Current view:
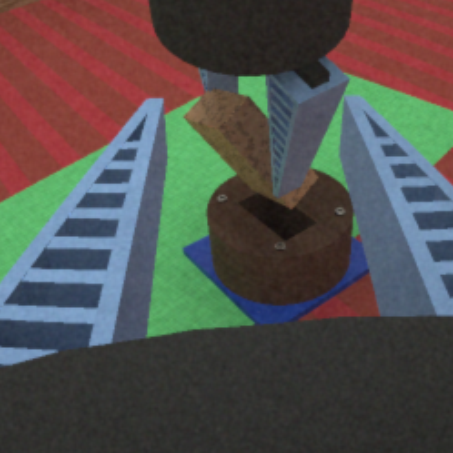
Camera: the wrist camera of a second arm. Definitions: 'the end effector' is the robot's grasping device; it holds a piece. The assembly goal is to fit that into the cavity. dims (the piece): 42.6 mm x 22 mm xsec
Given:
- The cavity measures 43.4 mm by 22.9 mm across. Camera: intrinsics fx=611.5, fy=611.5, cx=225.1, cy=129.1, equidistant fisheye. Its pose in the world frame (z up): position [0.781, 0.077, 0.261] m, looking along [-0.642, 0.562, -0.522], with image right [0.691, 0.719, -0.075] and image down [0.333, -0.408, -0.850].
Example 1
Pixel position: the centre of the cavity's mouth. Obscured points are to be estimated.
(276, 212)
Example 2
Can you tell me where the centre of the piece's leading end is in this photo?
(283, 184)
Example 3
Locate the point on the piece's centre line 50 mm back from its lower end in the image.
(228, 122)
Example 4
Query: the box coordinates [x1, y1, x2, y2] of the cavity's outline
[237, 187, 317, 241]
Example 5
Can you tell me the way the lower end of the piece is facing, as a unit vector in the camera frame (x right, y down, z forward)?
[0.61, 0.66, 0.43]
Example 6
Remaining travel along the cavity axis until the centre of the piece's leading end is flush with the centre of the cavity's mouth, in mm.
18 mm
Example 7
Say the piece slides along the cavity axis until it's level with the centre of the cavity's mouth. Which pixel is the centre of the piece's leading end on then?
(284, 208)
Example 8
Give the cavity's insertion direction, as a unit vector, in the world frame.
[0.00, 0.00, -1.00]
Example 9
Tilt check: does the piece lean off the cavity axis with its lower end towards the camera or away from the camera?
away
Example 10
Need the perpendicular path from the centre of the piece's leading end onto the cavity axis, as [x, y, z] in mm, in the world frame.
[-1.2, -5.4, 0.0]
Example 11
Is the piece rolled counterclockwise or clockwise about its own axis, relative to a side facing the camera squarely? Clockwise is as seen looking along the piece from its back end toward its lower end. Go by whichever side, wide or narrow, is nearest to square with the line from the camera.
counterclockwise
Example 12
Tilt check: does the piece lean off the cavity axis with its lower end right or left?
right
